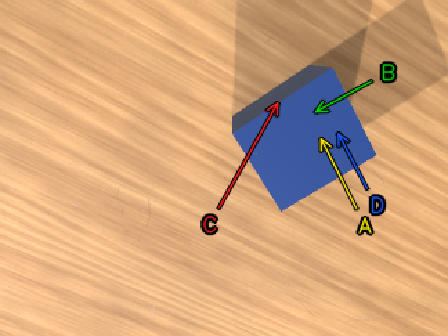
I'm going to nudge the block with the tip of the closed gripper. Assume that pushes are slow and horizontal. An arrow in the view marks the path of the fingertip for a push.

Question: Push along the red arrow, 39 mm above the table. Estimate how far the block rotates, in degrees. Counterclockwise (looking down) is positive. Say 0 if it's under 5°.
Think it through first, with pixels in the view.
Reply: The push goes from (218, 207) to (277, 103).
In the view, it goes mostly up.
The center of mass is at (296, 133). Projected to the push's height, it's at (299, 137).
The push's line passes left of the center of mass.
Pushing up, left of the center of mass, turns it clockwise.
Answer: -33
